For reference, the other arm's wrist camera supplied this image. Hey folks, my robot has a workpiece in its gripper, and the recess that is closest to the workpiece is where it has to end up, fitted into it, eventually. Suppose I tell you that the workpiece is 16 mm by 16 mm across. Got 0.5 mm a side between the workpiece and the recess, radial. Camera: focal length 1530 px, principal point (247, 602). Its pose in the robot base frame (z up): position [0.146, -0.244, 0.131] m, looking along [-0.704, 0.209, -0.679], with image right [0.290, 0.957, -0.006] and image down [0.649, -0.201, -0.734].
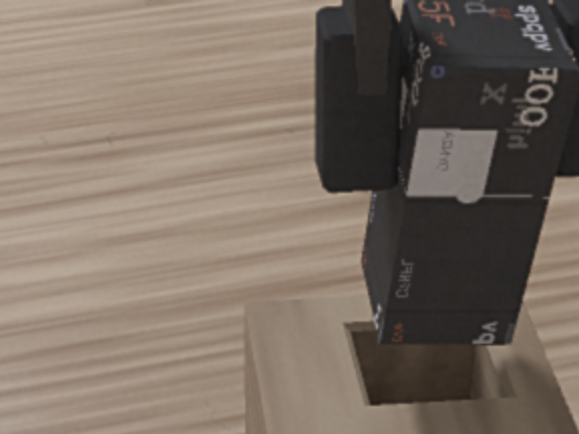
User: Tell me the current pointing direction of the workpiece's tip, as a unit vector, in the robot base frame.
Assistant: [-0.13, -0.05, -0.99]

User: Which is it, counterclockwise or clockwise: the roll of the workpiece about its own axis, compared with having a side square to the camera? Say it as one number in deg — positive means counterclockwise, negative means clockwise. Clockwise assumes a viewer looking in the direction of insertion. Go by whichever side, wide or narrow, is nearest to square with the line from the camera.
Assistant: 17

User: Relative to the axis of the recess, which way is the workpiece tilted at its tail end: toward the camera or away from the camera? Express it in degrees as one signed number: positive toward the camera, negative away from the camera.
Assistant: 5

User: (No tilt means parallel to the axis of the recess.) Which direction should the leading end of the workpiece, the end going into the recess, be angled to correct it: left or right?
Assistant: right

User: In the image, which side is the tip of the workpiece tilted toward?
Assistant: Left

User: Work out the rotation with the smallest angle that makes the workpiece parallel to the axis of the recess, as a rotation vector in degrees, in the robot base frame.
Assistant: [3, -7, 0]

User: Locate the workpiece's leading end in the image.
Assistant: (433, 305)

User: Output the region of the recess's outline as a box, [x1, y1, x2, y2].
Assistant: [350, 318, 508, 401]

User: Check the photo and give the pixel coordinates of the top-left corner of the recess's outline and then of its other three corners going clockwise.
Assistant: (350, 325), (479, 318), (508, 393), (370, 401)

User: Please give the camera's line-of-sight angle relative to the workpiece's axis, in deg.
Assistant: 53

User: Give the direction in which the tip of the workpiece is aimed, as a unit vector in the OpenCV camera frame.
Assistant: [-0.08, 0.65, 0.75]

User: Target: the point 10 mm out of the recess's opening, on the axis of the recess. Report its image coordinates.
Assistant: (432, 288)

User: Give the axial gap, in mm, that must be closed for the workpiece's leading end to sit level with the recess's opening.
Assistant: 7.7 mm

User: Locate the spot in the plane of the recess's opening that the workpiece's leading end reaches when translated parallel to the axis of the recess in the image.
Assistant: (428, 358)
